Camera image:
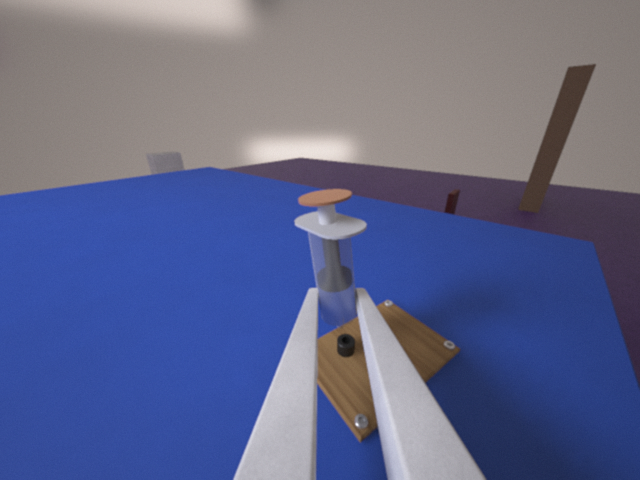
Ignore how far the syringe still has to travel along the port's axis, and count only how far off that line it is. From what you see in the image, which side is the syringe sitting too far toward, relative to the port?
The left
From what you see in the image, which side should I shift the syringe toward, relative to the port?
The right
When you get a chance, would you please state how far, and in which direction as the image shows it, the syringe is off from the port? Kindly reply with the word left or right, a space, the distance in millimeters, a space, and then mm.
left 4.1 mm
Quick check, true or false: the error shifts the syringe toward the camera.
False
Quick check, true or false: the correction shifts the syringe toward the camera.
True
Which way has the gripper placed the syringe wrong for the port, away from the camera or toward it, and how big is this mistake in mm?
Away from the camera, 4.9 mm.
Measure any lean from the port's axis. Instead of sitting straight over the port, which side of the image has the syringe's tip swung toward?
Right
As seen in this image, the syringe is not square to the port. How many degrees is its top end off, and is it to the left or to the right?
7 degrees, to the left
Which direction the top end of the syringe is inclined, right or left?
It is inclined to the left.
